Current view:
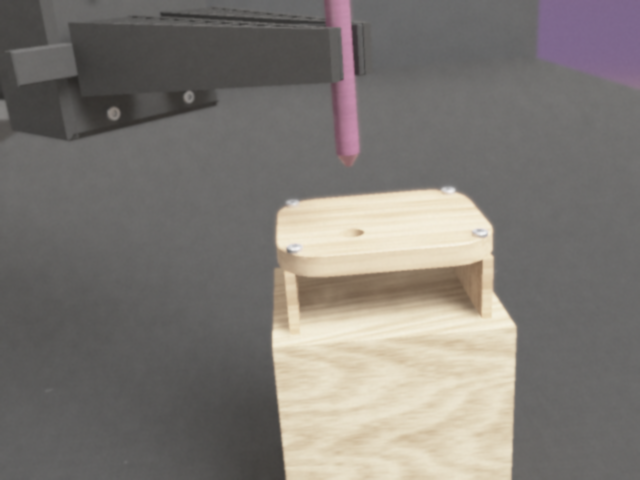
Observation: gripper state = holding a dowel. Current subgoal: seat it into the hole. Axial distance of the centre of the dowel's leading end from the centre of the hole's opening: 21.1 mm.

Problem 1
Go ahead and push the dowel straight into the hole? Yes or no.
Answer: Yes. It's lined up and straight, so slide it straight in.
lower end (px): (348, 165)
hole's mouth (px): (352, 233)
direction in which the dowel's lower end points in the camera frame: [0.09, 0.92, 0.38]
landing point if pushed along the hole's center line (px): (352, 232)
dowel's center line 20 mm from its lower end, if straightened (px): (344, 97)
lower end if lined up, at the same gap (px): (348, 165)
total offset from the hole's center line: 0.2 mm
